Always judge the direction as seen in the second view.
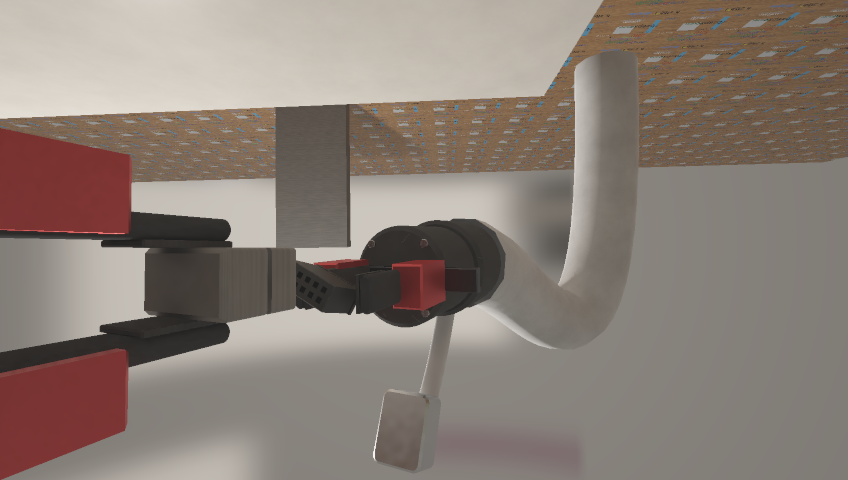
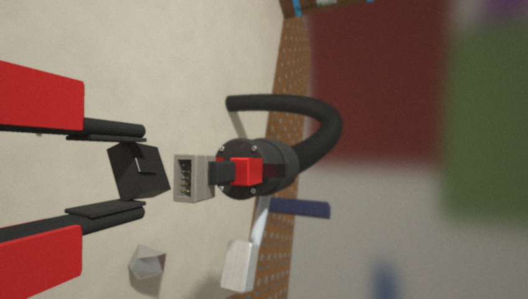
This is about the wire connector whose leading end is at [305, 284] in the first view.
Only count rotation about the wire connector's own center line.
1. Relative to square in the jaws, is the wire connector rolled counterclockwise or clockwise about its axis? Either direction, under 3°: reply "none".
Counterclockwise
